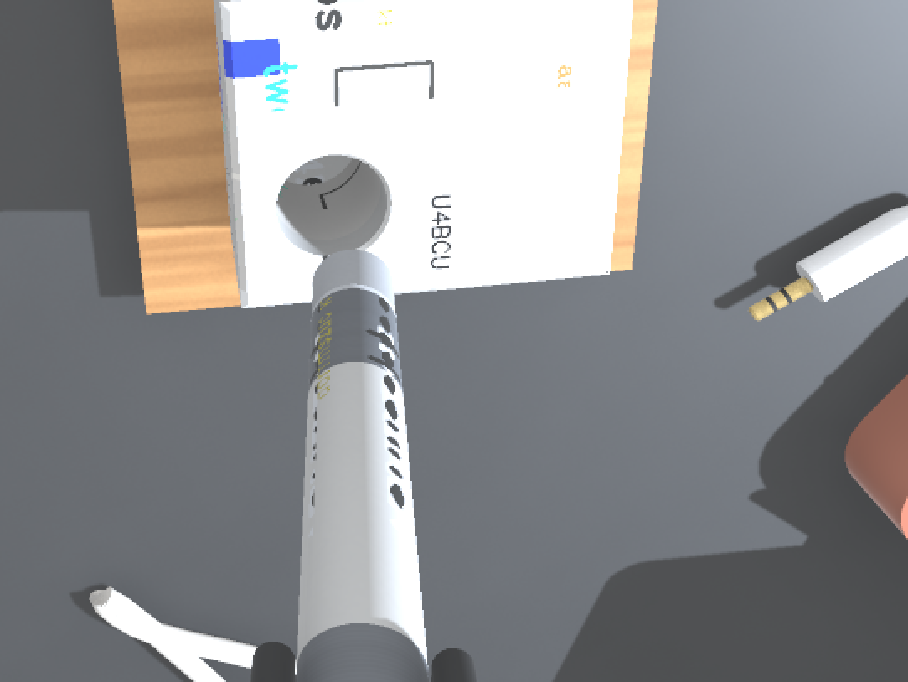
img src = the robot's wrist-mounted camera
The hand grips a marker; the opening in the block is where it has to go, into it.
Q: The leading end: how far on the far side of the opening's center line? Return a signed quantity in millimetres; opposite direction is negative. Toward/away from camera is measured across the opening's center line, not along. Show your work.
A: Leading end at (352, 281), opening at (332, 208)
Gap along the axis ≈ 31.1 mm
Pushed straight in, it lands at (321, 186)
Its miss has a component of 24.5 px nearer to the camera
Scale that way ≈ 5.4 px/mm
Offset = 24.5 / 5.4 = 4.5 mm
Answer: -4.5
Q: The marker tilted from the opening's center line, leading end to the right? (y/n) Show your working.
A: Leading end at (352, 281)
50 mm back along its center line: (358, 541)
If it were straight, that would be at (438, 540)
The difference has a component of 75.7 px to the left
At about 10.34 px/mm, that's 75.7 / 10.34 = 7.3 mm
Its tail end leans asin(7.3 / 50) = 8° that way, so its leading end points to the right
Answer: Yes
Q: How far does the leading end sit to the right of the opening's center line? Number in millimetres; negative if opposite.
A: -0.6
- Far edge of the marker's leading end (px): (361, 308)
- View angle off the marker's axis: 30 degrees
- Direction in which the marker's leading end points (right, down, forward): [0.06, -0.39, 0.92]
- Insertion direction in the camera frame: [-0.09, -0.39, 0.92]
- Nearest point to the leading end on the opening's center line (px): (365, 306)
